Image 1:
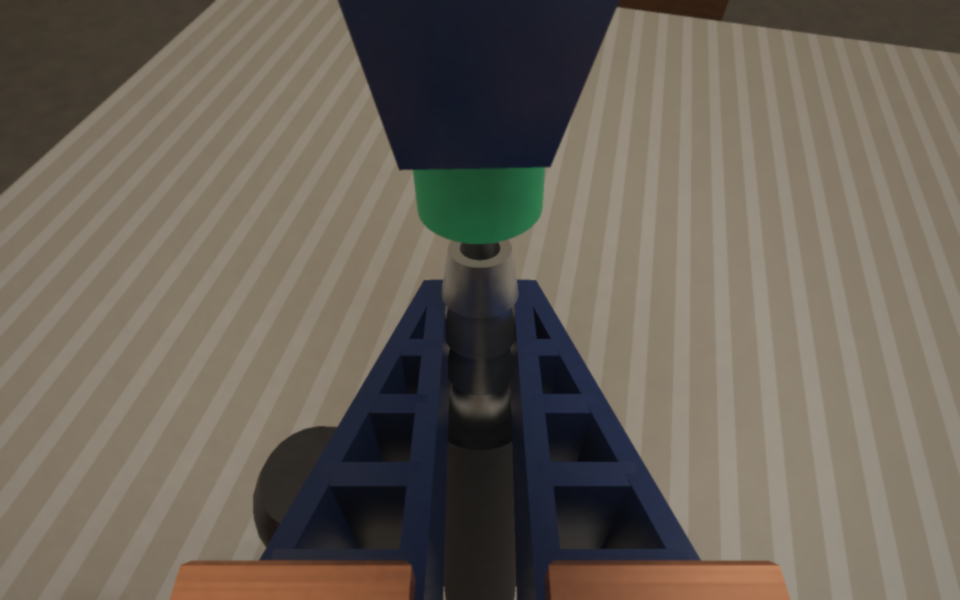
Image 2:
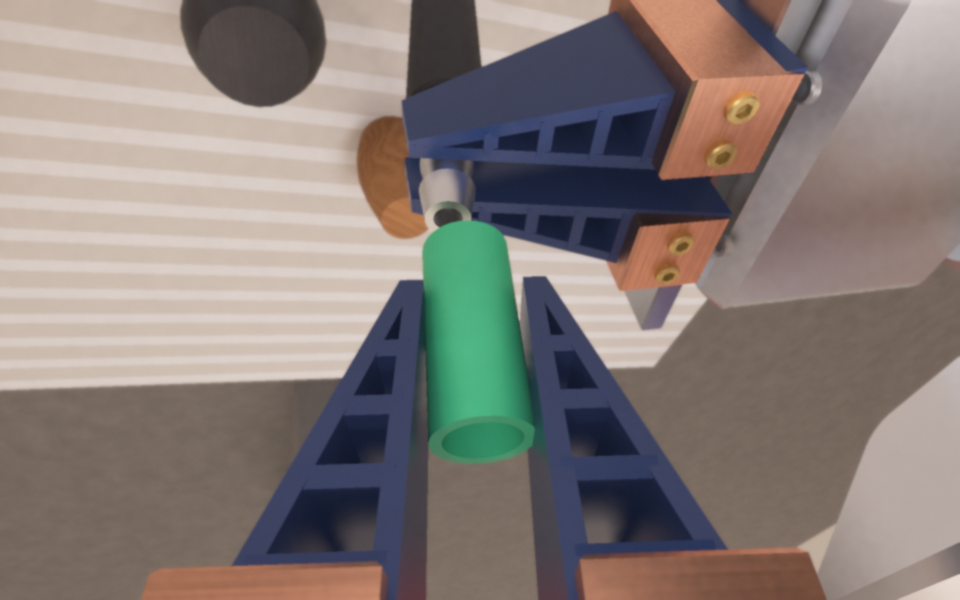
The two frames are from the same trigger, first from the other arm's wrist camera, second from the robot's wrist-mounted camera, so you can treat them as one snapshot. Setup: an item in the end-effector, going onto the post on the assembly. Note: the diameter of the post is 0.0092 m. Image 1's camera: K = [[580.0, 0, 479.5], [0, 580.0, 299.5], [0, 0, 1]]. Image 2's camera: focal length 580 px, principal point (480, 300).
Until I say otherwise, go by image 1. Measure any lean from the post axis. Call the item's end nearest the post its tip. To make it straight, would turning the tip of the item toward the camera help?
Yes
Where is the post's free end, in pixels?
(480, 247)
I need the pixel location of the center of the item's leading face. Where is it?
(480, 207)
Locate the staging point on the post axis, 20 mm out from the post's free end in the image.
(480, 67)
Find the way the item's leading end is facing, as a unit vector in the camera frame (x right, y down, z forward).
[0.02, 0.72, 0.69]
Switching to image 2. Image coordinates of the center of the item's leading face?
(464, 250)
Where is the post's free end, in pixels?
(448, 218)
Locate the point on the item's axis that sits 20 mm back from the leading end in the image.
(475, 364)
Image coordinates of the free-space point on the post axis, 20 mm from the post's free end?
(450, 320)
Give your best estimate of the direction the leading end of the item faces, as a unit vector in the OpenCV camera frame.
[-0.09, -0.78, 0.62]
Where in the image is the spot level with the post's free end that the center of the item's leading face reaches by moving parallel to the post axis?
(463, 219)
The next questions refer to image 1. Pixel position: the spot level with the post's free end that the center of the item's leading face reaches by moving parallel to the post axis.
(480, 260)
